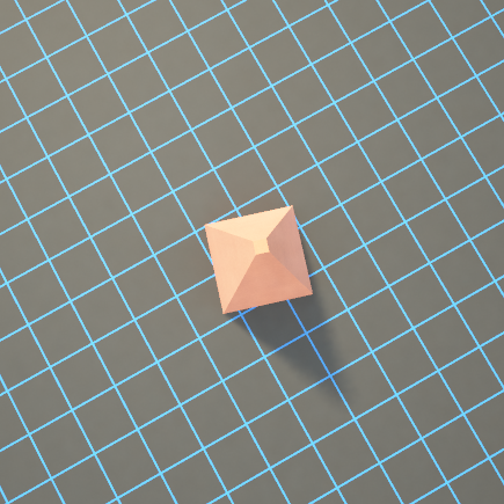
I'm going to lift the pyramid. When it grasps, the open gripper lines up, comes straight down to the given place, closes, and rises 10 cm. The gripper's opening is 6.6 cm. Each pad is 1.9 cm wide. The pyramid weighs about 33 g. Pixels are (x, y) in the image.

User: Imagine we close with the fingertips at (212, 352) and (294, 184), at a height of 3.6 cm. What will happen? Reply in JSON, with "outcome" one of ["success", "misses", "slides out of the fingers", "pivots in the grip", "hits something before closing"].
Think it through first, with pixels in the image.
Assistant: Way in: clear.
The fingers overlap it by 3.0 cm from their tips.
Width at the pads: 2.6 cm
Once gripped, the pads press on it about 20° from head-on.
Weight: about 33 g
Center of mass: (258, 256), 0.0 cm horizontally from the middle of where it's gripped
The pads can hold that.
Answer: {"outcome": "success"}
